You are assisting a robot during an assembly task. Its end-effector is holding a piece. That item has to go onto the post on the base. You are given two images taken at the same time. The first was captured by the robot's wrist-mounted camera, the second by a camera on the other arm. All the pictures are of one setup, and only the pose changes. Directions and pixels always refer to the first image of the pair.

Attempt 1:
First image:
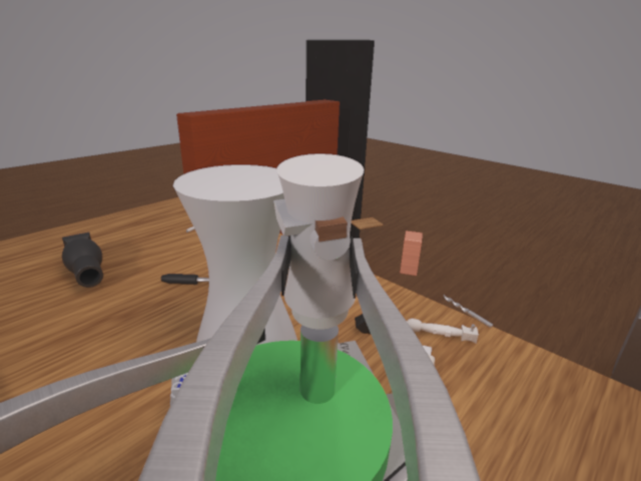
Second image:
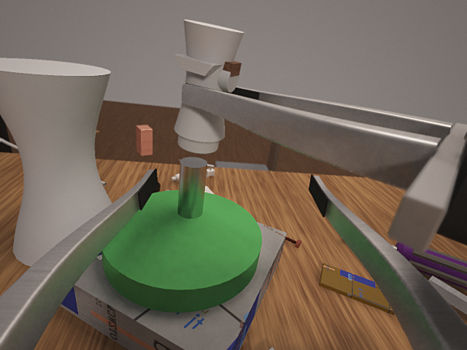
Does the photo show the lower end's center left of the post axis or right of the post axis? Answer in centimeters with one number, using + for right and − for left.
0.00

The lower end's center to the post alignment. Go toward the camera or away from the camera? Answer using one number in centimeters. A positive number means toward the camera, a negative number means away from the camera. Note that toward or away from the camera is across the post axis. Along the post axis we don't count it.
-0.28

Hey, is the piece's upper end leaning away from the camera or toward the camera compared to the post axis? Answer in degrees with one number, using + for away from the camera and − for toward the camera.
-6

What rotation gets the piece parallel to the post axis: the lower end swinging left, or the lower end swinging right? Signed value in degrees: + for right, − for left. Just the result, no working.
-1

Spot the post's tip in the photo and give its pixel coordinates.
[319, 329]

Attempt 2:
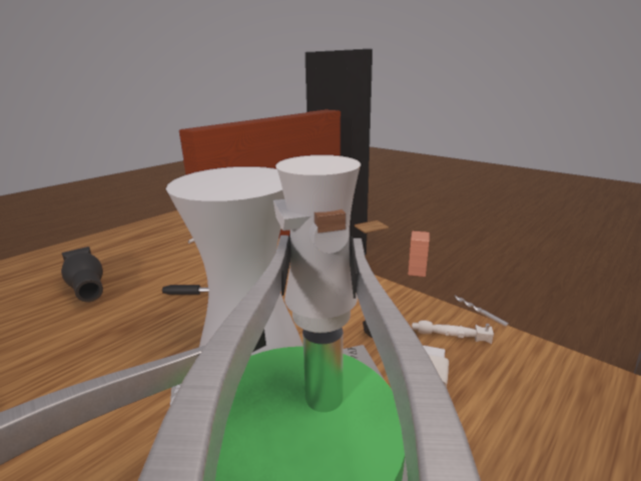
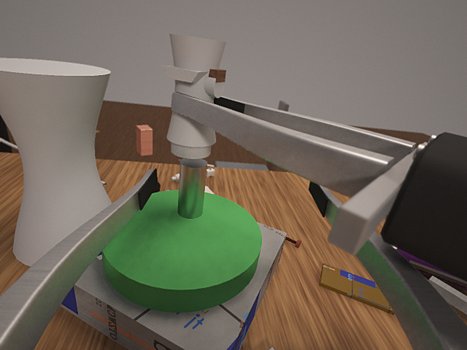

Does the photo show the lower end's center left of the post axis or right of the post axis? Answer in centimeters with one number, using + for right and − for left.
-0.05

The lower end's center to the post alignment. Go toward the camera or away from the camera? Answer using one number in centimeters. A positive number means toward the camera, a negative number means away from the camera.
0.30

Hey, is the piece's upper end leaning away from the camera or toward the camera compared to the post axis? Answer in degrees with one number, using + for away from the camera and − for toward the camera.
0

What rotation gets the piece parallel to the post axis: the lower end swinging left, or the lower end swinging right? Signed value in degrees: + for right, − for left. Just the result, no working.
0

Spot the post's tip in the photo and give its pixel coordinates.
[322, 331]

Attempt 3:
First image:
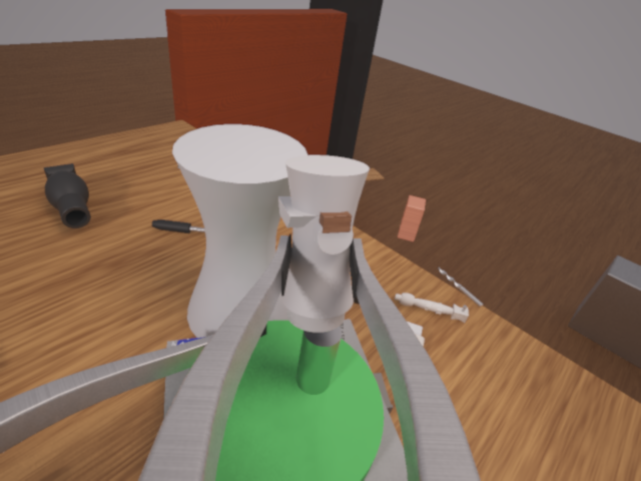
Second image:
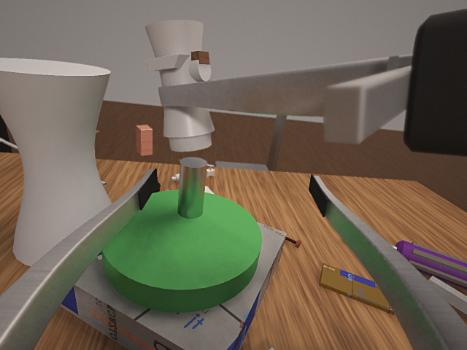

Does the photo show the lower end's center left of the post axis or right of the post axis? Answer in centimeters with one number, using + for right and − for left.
-0.45

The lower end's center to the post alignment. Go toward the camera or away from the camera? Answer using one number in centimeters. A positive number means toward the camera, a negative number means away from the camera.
-0.23

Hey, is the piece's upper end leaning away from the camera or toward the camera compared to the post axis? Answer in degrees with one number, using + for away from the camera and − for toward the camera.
13

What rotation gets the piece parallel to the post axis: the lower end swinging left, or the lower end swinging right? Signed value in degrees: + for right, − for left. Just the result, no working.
-5

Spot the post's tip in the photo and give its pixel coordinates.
[322, 330]

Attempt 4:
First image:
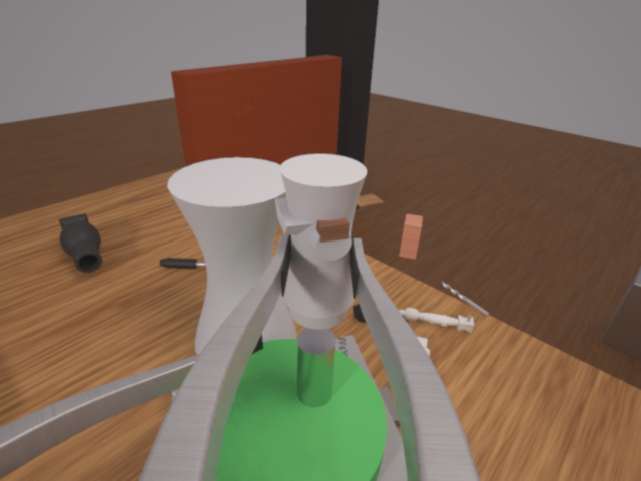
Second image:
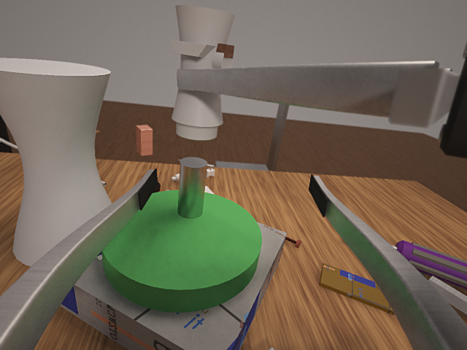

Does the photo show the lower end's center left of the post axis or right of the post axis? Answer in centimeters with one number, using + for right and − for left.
0.03

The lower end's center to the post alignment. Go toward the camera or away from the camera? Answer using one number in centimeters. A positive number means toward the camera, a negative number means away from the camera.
-0.03

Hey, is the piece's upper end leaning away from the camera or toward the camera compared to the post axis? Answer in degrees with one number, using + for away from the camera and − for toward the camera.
0

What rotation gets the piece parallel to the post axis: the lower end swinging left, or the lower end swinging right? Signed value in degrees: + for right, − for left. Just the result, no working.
0

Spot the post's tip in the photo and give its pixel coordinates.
[316, 339]

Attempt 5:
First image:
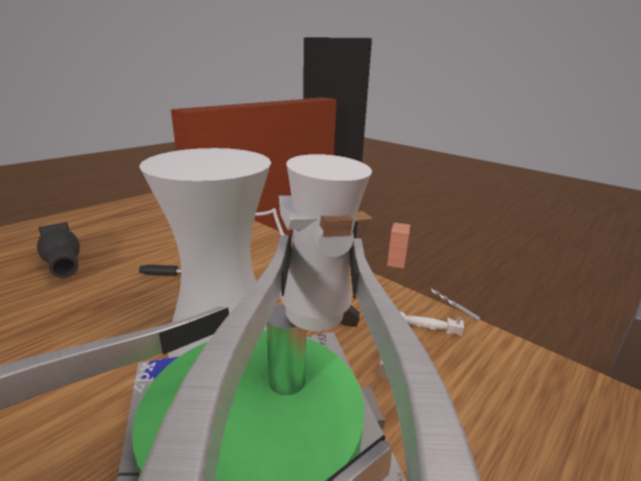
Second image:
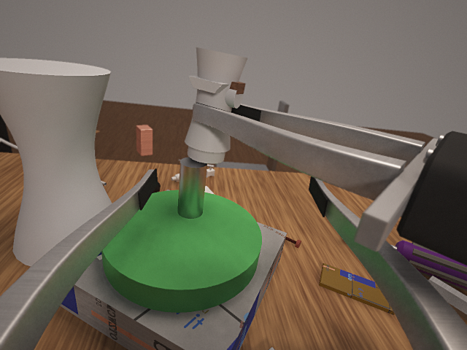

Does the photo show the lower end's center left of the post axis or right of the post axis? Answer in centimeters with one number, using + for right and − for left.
1.22

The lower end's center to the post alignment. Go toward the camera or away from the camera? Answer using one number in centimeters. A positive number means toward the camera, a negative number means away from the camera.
0.10

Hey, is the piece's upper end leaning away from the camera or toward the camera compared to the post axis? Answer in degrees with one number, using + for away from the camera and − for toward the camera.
-2

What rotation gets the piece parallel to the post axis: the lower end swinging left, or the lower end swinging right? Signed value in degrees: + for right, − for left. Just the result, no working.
3

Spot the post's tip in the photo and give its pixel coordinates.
[286, 315]

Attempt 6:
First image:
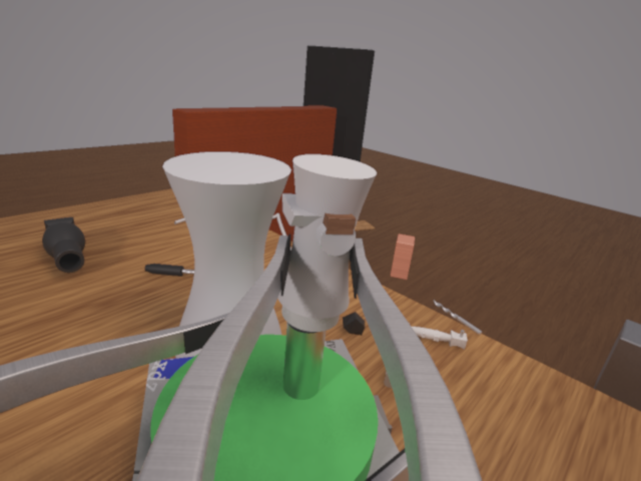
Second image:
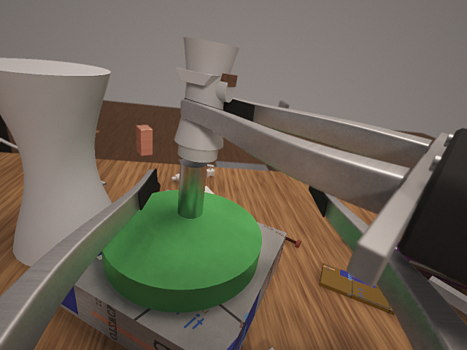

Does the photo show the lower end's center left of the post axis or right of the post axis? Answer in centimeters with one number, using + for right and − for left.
0.12

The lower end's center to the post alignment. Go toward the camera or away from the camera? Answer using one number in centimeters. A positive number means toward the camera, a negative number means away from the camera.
-0.18

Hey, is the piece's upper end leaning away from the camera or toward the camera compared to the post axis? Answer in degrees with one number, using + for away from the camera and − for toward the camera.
0

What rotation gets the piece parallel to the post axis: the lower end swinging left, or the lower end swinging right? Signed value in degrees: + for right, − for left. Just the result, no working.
3

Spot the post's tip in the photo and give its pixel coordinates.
[307, 320]
